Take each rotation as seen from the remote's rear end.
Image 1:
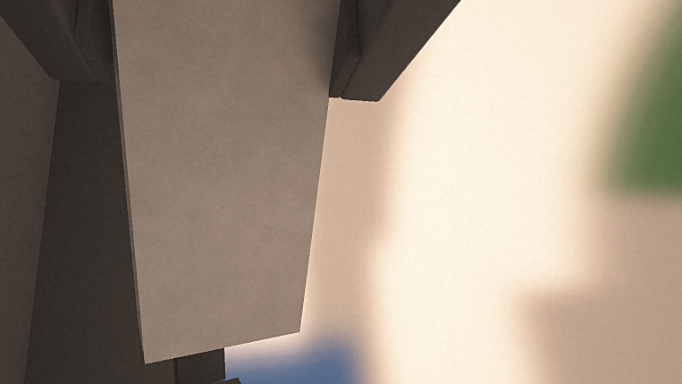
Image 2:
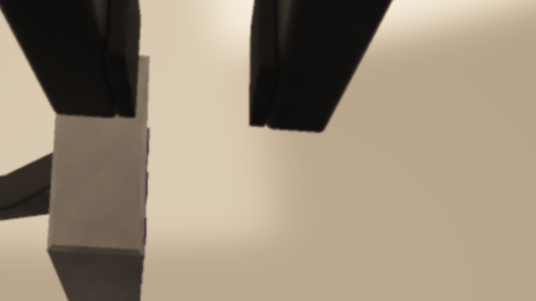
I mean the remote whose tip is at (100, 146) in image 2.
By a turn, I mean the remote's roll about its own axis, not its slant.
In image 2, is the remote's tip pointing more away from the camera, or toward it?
Toward
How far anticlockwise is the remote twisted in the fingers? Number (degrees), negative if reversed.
16
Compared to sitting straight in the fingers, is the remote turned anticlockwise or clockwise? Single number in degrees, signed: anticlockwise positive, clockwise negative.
16
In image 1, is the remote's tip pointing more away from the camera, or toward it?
Away
